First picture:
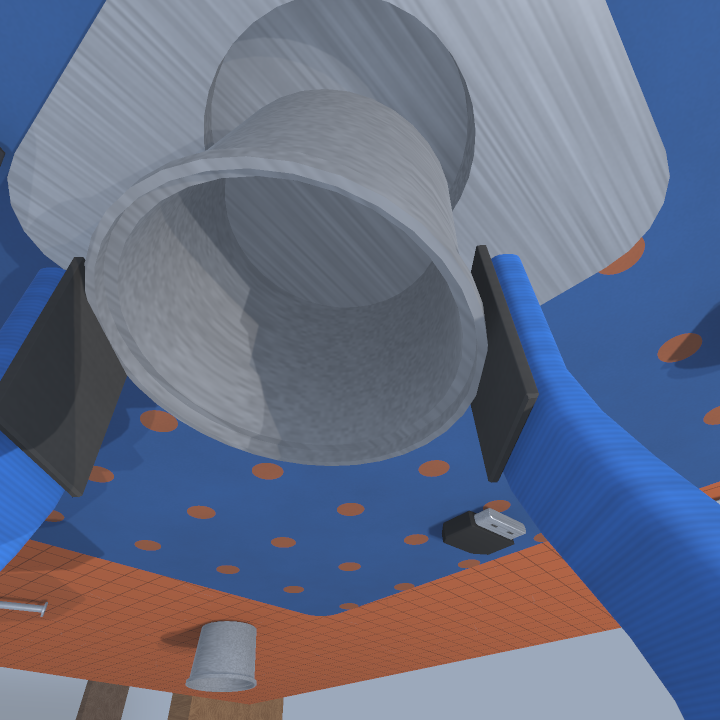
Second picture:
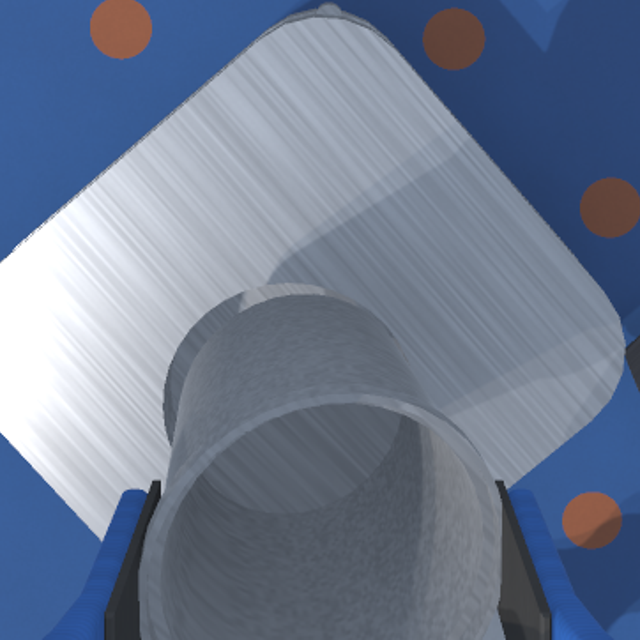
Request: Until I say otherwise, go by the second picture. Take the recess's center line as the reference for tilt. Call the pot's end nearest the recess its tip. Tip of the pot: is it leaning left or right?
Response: Left.
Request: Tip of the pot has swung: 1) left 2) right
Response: 1
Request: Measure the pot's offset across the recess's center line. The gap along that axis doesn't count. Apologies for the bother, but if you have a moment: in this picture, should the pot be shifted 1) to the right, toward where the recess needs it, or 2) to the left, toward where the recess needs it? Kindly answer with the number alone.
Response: 2
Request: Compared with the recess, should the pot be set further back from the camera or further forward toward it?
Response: Further back
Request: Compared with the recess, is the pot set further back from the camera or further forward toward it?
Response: Further forward
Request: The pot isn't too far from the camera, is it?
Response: No, it isn't.
